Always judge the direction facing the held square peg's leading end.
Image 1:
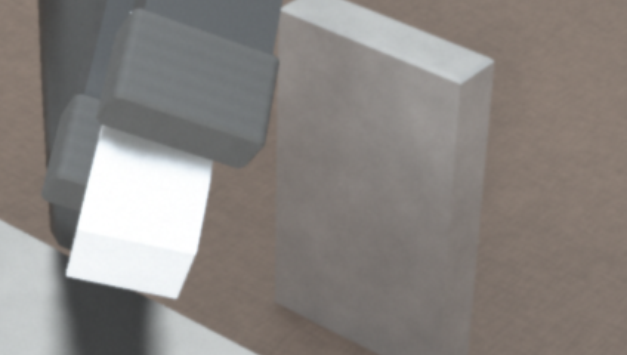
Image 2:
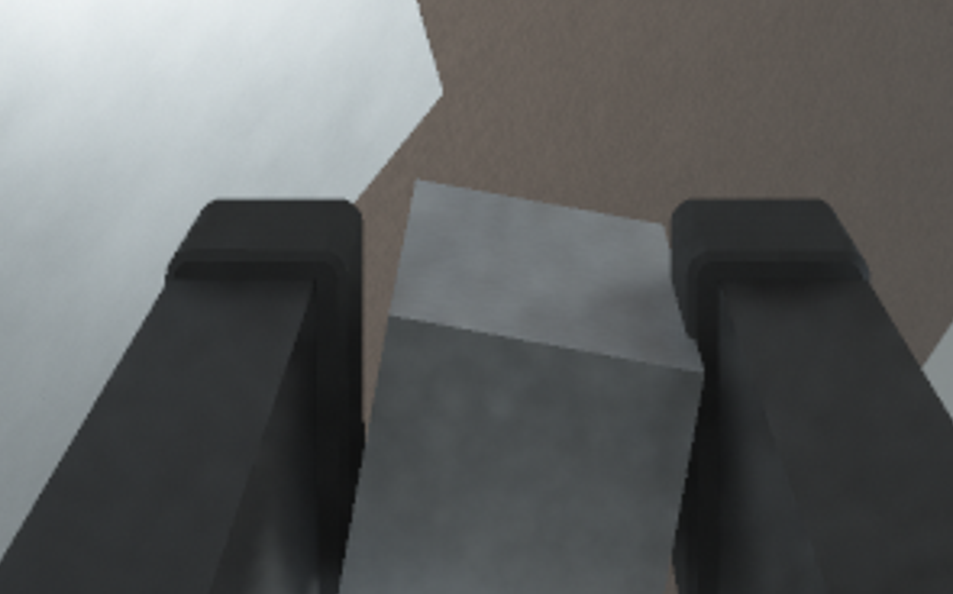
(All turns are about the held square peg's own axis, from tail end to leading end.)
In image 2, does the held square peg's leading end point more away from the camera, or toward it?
away

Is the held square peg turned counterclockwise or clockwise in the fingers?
counterclockwise

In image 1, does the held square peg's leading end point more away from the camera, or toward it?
toward
